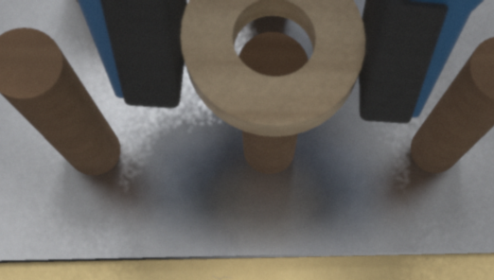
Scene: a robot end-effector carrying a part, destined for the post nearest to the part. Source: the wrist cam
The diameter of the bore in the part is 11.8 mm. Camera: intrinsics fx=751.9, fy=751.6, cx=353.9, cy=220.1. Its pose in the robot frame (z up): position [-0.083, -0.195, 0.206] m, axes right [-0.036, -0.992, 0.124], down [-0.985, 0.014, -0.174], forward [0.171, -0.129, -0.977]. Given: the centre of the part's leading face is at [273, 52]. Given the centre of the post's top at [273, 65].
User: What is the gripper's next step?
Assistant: It's lined up and straight, so guide it straight on.
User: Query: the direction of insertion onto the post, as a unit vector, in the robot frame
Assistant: [0.00, 0.00, -1.00]
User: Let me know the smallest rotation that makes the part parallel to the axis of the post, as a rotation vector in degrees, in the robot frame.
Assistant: [0, 0, 0]
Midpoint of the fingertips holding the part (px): [272, 70]
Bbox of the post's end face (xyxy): [237, 32, 309, 99]
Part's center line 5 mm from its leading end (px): [274, 38]
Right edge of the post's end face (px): [309, 68]
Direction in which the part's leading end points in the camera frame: [-0.12, 0.17, 0.98]
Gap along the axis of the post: 5 mm
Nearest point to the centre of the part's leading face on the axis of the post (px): [274, 51]
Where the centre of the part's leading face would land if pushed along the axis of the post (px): [273, 66]
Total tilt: 0.0°
